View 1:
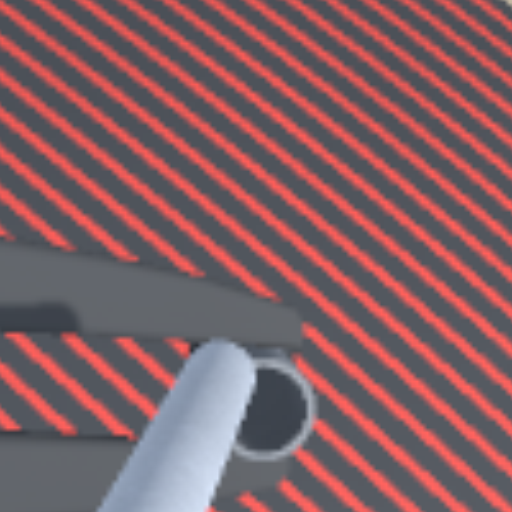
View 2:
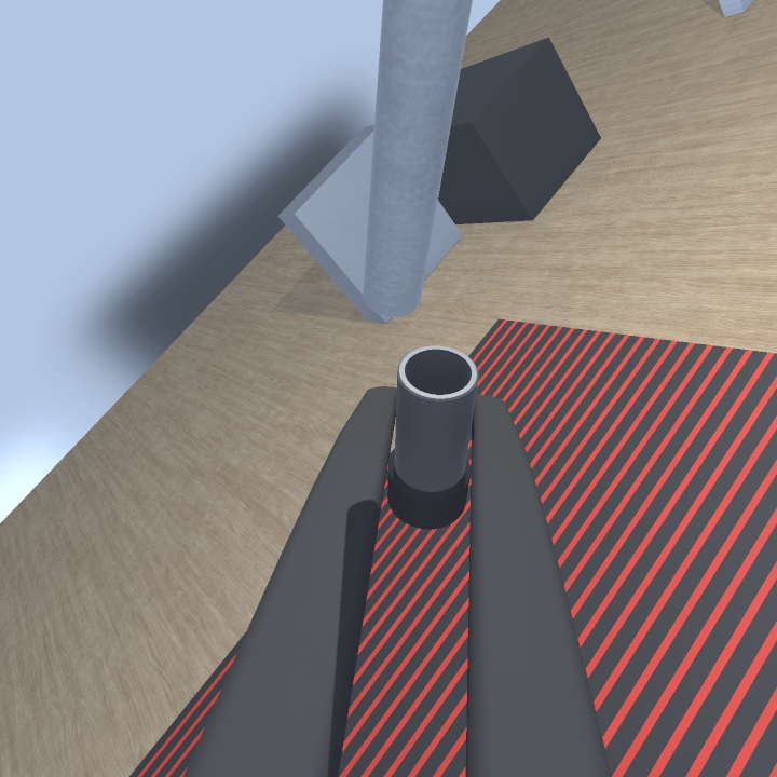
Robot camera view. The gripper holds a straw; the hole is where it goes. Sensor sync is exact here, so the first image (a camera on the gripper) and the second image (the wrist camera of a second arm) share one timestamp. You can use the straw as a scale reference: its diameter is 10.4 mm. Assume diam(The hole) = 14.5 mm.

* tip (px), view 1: (220, 375)
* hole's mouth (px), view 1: (263, 410)
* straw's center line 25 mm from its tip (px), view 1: (199, 418)
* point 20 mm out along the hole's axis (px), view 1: (278, 434)
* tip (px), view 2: (391, 294)
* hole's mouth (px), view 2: (438, 371)
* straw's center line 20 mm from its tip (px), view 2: (402, 206)
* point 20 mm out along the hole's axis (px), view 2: (444, 295)
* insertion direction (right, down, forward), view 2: [-0.01, 0.72, 0.70]
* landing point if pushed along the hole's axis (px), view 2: (389, 402)
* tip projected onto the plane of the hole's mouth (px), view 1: (205, 348)

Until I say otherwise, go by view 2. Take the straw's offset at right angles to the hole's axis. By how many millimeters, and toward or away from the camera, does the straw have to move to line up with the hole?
10 mm away from the camera.

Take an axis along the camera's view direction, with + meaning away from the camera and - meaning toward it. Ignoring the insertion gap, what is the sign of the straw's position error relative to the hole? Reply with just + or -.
-

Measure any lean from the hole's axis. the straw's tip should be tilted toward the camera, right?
yes

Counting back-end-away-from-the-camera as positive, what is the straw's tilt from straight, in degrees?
-11 degrees

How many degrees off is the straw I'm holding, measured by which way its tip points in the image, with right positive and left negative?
-4°

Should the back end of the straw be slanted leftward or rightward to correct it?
It should be slanted leftward.

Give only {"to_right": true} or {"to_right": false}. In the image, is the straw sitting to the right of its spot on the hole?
{"to_right": false}

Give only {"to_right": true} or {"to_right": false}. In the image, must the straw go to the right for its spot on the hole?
{"to_right": true}

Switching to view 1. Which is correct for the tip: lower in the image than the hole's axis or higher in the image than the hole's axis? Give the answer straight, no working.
higher

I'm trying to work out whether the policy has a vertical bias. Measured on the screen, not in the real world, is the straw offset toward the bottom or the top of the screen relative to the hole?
Top
